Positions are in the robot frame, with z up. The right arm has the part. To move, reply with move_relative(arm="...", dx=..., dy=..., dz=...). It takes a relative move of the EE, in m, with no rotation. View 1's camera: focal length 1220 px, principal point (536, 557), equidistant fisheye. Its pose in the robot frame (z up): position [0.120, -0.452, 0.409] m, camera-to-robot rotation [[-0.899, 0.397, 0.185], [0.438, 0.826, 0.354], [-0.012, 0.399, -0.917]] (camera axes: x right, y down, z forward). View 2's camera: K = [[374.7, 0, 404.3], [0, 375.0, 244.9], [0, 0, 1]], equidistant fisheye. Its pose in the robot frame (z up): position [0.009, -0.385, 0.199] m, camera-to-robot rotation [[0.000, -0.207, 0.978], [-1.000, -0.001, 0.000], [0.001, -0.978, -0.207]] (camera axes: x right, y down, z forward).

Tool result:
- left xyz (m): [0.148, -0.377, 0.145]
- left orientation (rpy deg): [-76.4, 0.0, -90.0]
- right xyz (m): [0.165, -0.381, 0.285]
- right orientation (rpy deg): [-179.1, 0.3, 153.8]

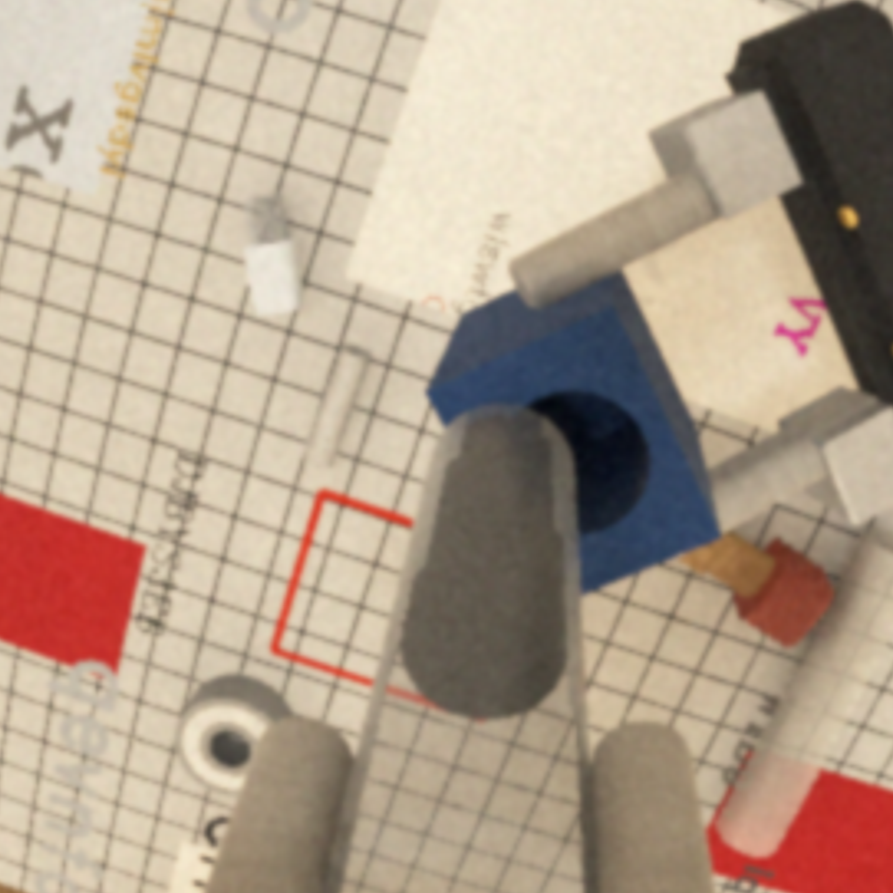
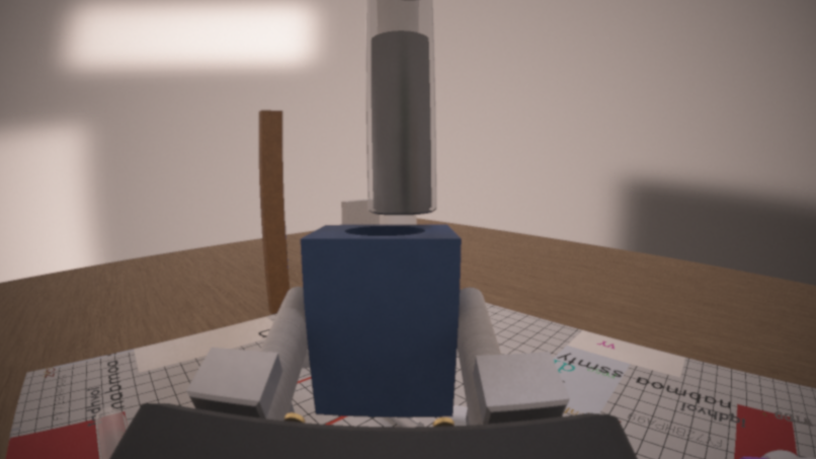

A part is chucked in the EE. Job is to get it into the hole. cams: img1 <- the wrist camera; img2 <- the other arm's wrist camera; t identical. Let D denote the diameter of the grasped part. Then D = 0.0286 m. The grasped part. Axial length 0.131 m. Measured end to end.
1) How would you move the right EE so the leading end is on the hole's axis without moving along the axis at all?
move_relative(arm="right", dx=-0.012, dy=0.007, dz=0.001)
